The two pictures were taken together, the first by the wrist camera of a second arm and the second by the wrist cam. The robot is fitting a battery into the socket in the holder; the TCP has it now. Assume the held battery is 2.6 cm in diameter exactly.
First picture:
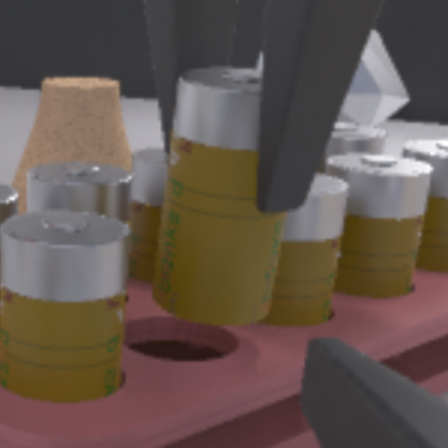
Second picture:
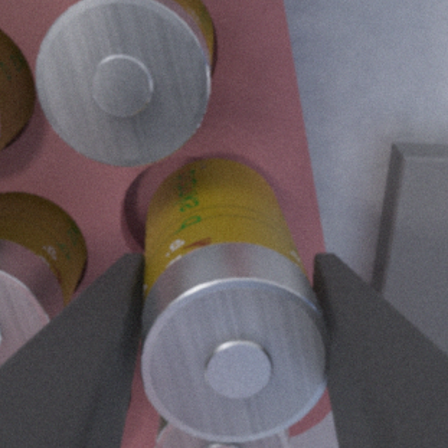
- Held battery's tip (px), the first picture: (209, 302)
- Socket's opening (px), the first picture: (177, 337)
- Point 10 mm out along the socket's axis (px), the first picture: (180, 297)
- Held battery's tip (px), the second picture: (213, 221)
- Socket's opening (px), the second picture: (187, 220)
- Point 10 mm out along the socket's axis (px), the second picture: (184, 240)
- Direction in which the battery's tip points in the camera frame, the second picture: [-0.08, -0.41, 0.91]
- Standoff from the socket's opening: 10.0 mm
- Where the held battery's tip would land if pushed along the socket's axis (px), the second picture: (214, 203)
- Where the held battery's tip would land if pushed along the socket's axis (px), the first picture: (205, 343)
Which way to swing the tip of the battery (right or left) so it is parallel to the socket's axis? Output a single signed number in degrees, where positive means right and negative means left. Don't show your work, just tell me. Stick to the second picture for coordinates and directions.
4
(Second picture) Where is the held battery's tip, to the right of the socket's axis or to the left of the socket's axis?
Right
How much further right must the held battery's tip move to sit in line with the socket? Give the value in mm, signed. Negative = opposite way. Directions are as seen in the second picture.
-5.4
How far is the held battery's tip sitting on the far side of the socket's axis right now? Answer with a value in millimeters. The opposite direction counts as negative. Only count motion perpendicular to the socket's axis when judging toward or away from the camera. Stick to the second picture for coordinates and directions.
-4.4
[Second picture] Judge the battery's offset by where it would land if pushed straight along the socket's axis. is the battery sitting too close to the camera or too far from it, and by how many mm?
too close to the camera, 4.4 mm
